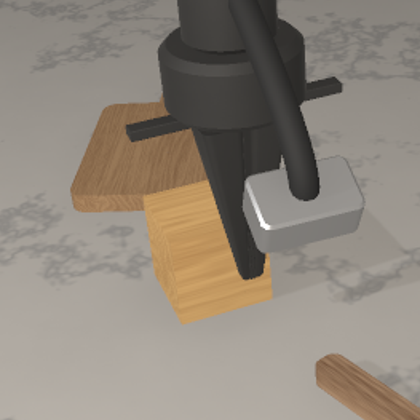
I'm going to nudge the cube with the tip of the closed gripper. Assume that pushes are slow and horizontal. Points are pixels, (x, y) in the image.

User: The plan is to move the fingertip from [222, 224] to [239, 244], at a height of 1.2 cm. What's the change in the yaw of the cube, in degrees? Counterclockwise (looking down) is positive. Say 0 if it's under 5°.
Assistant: -16
